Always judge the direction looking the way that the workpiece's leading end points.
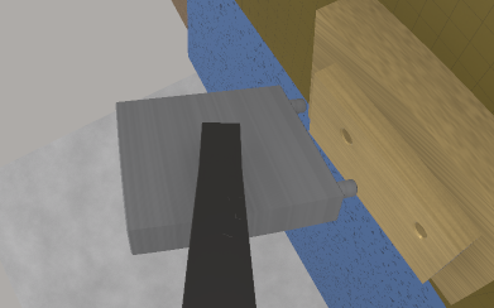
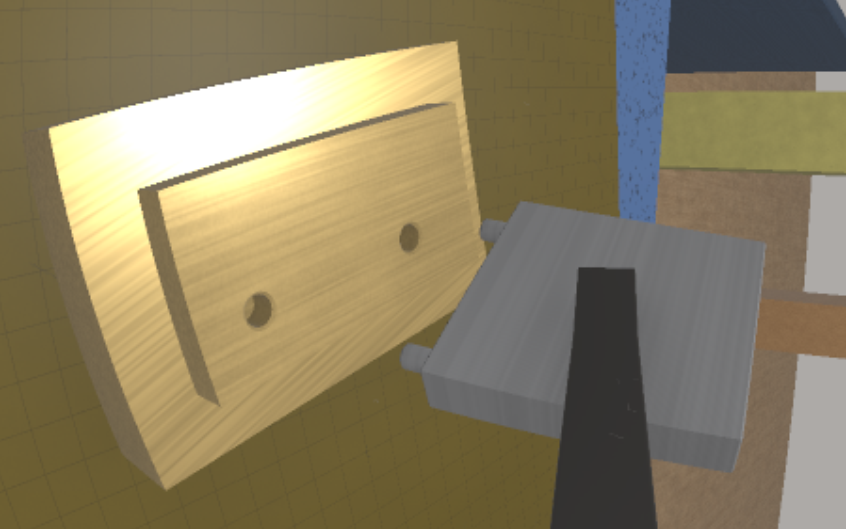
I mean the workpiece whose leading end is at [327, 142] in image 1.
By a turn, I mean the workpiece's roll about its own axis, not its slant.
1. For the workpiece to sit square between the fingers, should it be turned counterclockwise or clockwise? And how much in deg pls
1° clockwise
